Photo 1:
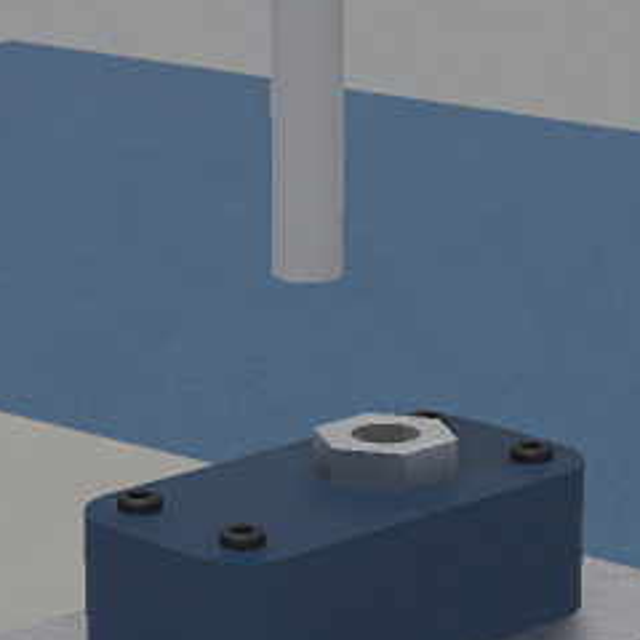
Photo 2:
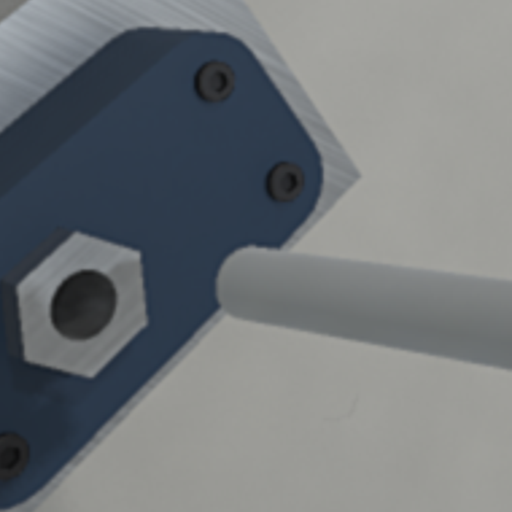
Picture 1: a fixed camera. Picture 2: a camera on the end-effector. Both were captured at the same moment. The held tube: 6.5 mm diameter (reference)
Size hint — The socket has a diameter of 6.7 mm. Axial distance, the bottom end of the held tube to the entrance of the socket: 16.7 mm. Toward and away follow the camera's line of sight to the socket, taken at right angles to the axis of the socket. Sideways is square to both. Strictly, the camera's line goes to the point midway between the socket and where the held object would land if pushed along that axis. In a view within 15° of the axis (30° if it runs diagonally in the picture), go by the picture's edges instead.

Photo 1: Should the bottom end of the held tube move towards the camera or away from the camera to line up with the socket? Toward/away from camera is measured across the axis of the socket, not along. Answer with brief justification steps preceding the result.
Photo 1: tip at [307, 272], socket at [385, 433]
Photo 2: tip at [248, 283], socket at [83, 305]
Let g be the gap along the axis, d the offset away from photo 1's camera, and s the offset to the right in photo 1
s ≈ -7.3 mm
In photo 1 it looks 14.7 mm out along the axis: 0.96 g + 0.29 d = 14.7
In photo 2 it looks -6.3 mm across the axis (down is positive): 0.95 d + 0.31 s = -6.3
Solving: g = 16.6 mm, d = -4.2 mm
=> Away

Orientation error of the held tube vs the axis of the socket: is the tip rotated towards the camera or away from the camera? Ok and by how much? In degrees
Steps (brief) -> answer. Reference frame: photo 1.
If it were straight, the held tube would be seen about 76° from end-on
It's seen about 73° from end-on
Its tail end leans 76 - 73 = 3° towards the camera, so its tip points away from the camera
=> Away, 3°

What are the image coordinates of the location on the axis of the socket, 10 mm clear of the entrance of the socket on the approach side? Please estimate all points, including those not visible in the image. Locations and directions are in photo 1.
[386, 331]

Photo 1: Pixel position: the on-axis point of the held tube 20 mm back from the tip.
[307, 58]

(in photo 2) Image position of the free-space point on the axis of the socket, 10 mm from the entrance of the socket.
[133, 321]

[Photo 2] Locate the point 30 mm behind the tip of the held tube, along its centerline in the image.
[451, 315]

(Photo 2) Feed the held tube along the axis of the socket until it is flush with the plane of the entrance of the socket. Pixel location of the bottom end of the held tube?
[159, 259]

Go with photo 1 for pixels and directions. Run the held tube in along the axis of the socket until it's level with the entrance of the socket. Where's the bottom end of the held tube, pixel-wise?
[308, 446]

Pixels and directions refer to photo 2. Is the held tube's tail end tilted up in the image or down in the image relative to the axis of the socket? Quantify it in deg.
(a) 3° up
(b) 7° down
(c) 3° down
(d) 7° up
a

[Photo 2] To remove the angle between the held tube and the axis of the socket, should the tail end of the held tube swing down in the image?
Yes
